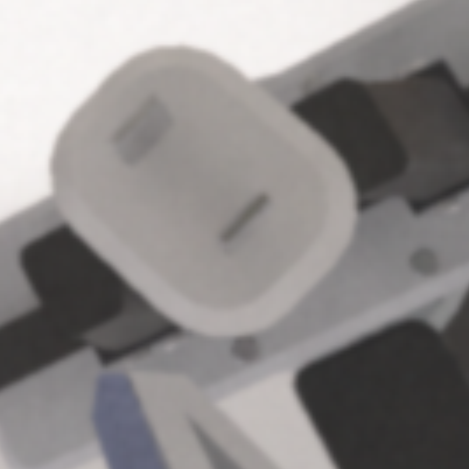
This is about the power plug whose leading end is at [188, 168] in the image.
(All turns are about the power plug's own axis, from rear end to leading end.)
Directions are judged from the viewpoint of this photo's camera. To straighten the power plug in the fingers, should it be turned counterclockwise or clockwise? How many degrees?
Clockwise, 19 degrees
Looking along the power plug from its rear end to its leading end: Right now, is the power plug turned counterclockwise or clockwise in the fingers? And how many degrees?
Clockwise, 19 degrees
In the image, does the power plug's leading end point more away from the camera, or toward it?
Toward
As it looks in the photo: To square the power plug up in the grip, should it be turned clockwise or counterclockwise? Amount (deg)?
Clockwise, 19 degrees
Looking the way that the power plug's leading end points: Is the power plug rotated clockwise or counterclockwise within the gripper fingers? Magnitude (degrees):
Clockwise, 19 degrees
